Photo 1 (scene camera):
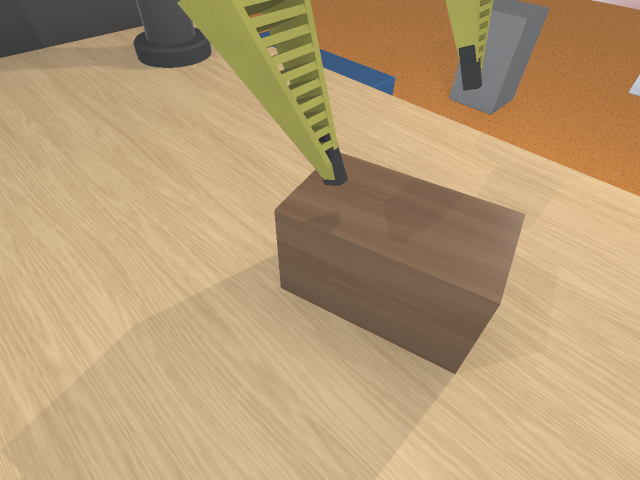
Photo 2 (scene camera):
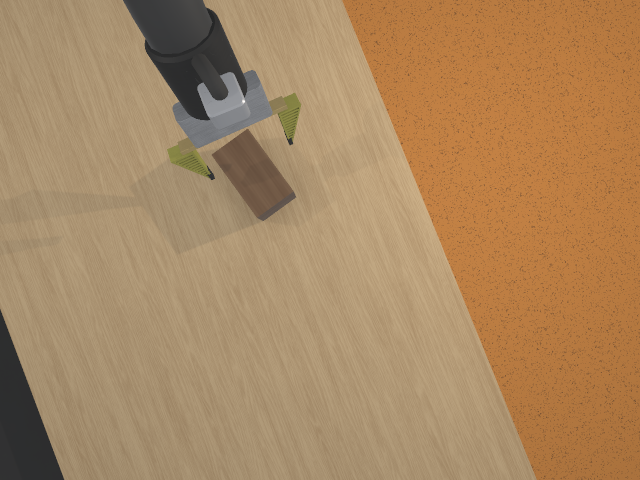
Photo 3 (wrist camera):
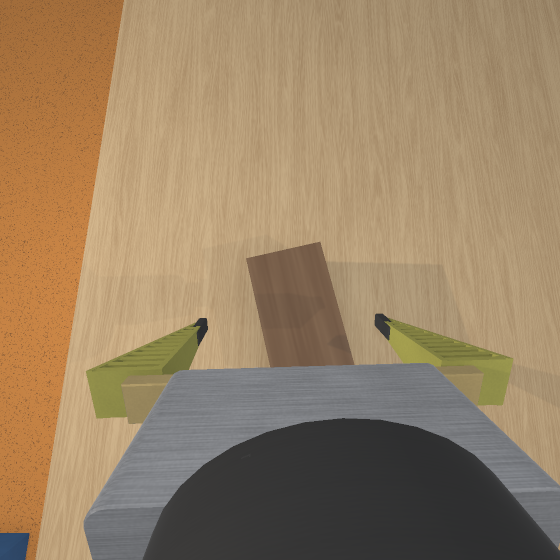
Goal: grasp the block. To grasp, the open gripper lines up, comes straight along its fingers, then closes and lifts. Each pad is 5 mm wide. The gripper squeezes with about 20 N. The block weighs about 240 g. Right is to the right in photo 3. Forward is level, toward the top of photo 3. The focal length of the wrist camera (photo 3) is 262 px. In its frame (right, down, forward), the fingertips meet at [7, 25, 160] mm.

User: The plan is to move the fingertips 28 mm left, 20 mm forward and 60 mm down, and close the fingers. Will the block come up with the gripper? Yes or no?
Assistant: No
